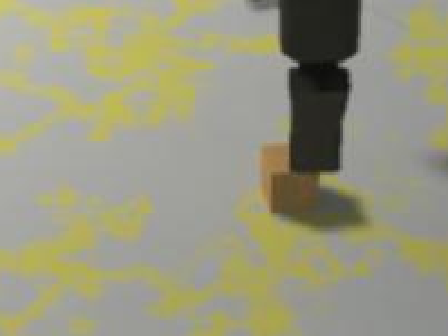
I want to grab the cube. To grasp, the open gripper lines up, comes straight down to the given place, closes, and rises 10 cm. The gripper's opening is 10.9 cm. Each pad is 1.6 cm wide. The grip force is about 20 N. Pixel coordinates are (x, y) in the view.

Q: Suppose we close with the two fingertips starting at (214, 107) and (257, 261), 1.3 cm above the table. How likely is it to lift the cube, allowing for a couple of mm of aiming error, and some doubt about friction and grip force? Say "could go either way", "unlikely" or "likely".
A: unlikely
